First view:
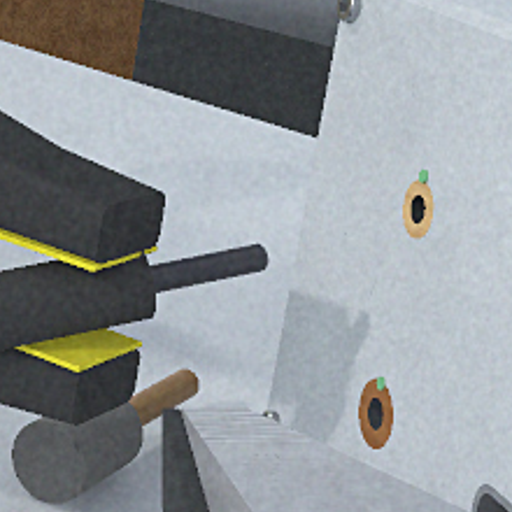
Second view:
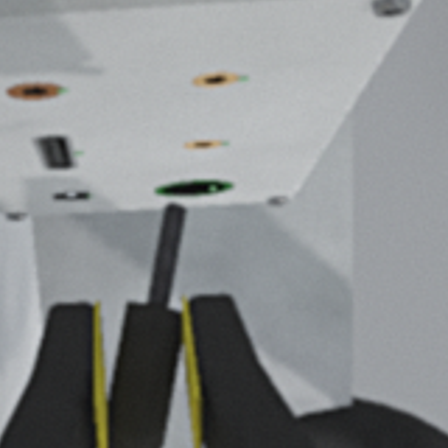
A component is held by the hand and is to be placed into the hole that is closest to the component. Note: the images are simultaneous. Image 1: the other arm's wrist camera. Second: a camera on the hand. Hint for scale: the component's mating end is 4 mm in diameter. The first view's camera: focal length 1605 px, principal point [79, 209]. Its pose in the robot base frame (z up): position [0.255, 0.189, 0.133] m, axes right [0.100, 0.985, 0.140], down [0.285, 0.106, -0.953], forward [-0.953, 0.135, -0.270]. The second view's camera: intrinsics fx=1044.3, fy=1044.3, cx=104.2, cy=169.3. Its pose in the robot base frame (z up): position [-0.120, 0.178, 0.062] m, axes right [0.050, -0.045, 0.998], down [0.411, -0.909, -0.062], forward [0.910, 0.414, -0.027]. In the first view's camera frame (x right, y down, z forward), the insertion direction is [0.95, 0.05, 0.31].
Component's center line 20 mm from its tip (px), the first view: [129, 284]
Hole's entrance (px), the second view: [215, 79]
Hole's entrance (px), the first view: [418, 209]
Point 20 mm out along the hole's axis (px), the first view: [291, 202]
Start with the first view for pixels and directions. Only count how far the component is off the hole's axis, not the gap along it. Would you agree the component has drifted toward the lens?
No
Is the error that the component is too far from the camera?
Yes
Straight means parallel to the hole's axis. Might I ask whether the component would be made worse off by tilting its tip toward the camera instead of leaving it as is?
Yes
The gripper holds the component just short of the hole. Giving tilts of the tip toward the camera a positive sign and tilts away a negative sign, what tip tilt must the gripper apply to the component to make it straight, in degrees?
-5°
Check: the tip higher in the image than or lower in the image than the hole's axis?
Lower
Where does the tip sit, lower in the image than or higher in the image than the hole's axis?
Lower
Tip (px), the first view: [264, 256]
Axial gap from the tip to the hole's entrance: 22.1 mm
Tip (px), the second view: [176, 204]
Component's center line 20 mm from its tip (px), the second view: [154, 320]
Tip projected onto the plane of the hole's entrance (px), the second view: [167, 81]
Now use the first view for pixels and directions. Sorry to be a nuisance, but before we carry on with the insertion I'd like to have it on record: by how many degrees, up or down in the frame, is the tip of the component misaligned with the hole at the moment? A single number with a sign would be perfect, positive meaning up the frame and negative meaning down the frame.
+14°
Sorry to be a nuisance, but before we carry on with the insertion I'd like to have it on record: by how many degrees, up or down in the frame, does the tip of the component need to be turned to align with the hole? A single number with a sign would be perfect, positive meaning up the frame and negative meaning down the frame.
-14°
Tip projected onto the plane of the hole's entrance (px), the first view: [403, 262]
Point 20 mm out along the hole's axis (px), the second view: [224, 190]
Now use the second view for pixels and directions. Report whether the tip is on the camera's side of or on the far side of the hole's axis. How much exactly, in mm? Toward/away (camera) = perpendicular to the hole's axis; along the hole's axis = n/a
1.4 mm to the camera's side
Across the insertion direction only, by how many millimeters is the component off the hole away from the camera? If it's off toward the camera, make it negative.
-1.4 mm
